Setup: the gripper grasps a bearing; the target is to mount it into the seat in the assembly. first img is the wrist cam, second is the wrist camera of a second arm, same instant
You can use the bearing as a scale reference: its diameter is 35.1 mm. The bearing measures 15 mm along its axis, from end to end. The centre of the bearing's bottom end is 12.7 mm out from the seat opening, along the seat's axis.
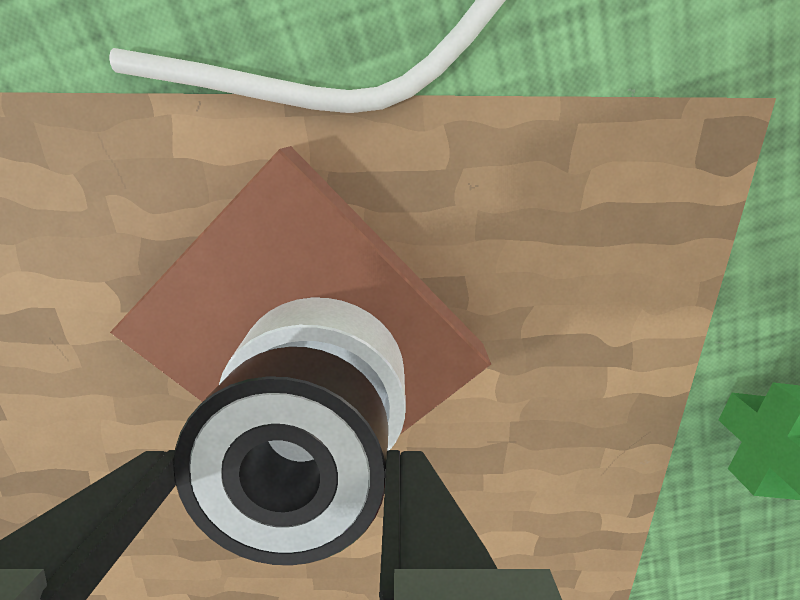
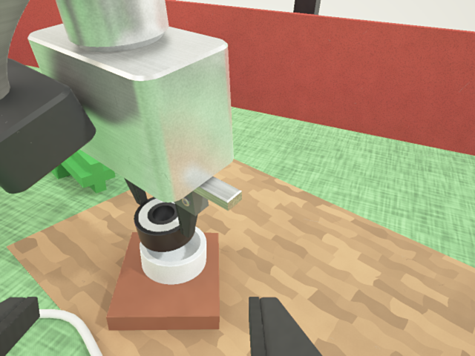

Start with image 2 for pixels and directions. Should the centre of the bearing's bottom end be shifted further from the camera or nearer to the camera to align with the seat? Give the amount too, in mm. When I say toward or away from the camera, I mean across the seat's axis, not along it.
further, 3 mm

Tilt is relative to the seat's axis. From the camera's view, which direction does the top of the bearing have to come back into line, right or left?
Right

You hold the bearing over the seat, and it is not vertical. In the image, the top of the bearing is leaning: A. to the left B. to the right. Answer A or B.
A

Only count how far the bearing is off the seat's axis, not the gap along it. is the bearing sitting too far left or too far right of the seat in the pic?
too far left

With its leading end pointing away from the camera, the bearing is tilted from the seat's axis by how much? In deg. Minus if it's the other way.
7

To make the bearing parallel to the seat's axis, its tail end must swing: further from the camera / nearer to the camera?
further
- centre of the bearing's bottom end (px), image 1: (299, 431)
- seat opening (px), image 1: (312, 410)
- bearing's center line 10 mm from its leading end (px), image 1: (286, 460)
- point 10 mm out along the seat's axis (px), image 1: (304, 439)
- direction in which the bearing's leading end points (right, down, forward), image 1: [0.00, -0.22, 0.98]
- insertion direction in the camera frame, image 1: [-0.02, -0.37, 0.93]
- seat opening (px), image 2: (173, 241)
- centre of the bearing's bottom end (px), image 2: (167, 229)
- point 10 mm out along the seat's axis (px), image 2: (172, 230)
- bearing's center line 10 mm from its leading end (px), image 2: (164, 218)
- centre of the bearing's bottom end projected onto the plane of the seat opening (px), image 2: (168, 245)
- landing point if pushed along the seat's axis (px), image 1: (310, 394)
